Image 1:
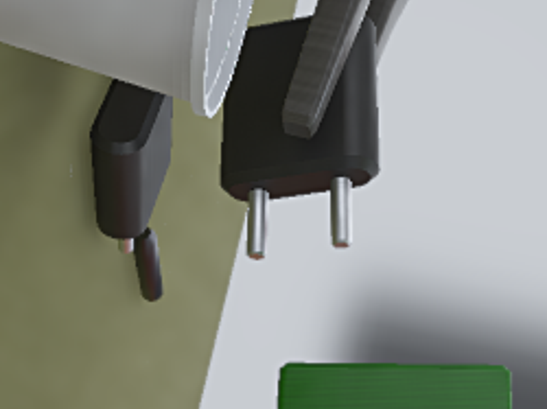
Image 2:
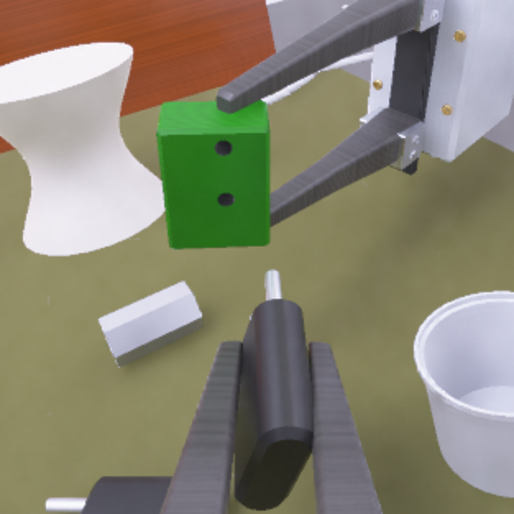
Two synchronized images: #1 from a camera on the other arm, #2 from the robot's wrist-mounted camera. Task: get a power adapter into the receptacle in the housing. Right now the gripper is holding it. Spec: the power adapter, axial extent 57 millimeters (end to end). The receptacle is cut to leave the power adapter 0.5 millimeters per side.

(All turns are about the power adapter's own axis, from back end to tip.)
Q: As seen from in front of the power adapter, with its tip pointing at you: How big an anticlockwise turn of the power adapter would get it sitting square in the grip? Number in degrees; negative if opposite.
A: -14
